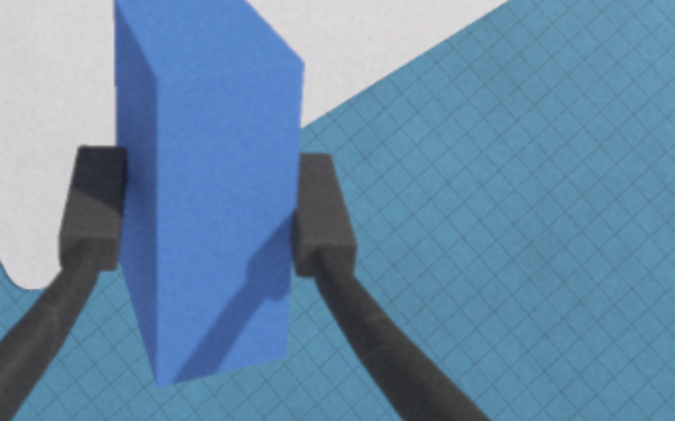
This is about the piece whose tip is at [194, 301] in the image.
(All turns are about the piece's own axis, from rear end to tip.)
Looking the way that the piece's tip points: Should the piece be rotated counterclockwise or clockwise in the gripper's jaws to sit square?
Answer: Clockwise
